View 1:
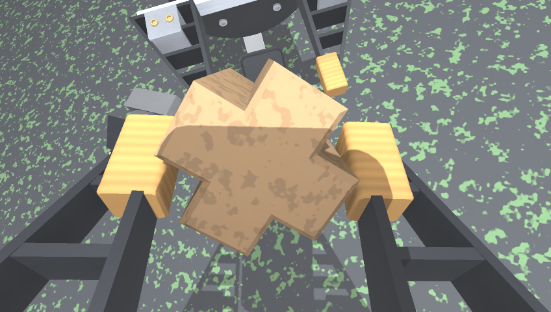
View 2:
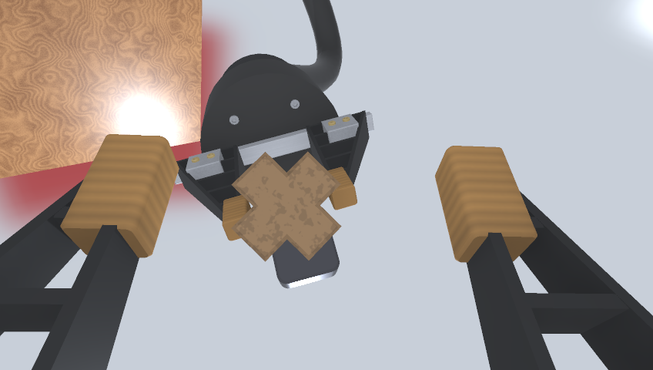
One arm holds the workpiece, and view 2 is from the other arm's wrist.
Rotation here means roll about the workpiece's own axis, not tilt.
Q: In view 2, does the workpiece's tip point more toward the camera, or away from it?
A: toward
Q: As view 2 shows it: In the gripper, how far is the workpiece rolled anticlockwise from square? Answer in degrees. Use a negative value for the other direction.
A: 30
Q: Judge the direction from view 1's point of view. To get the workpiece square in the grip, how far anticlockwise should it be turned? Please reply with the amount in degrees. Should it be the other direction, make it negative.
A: 30
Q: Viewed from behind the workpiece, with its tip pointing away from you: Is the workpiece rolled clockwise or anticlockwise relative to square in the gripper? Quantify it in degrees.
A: 30° clockwise
